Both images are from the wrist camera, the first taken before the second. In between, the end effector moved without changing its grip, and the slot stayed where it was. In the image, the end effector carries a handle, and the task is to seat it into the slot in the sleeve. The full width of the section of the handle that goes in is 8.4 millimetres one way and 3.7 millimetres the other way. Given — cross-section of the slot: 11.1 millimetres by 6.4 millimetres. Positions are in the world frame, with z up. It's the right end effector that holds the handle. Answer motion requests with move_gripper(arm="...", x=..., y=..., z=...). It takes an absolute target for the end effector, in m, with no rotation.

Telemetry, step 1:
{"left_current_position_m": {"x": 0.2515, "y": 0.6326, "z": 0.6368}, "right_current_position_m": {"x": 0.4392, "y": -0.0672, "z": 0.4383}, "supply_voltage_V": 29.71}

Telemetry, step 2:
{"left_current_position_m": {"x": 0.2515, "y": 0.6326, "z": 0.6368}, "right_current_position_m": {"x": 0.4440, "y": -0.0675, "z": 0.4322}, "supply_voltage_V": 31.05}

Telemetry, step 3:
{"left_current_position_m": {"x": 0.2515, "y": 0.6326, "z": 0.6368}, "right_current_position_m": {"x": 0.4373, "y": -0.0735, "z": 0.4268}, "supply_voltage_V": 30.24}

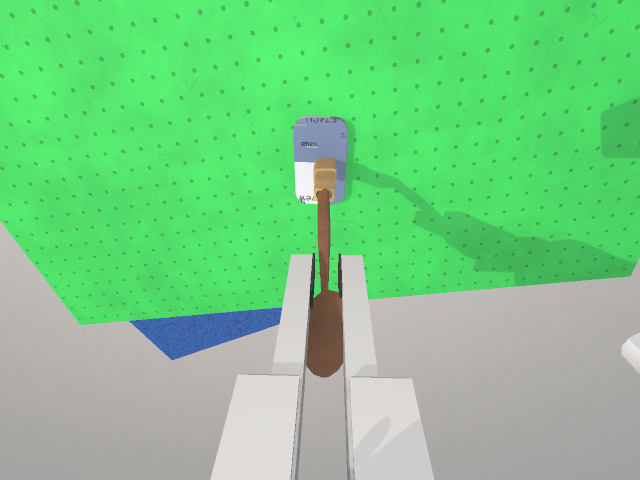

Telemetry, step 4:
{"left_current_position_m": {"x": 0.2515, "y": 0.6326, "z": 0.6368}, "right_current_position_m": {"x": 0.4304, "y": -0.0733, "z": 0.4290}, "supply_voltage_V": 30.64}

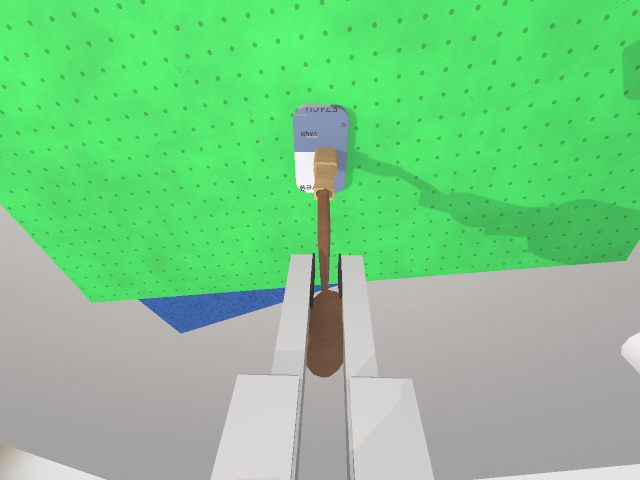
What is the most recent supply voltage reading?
30.64 V
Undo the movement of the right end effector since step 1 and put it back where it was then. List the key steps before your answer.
Now at {"x": 0.4304, "y": -0.0733, "z": 0.4290}
Move by {"x": 0.0088, "y": 0.0061, "z": 0.0093}
x: 0.4304 + 0.0088 = 0.4392
y: -0.0733 + 0.0061 = -0.0672
z: 0.4290 + 0.0093 = 0.4383
Answer: move_gripper(arm="right", x=0.4392, y=-0.0672, z=0.4383)
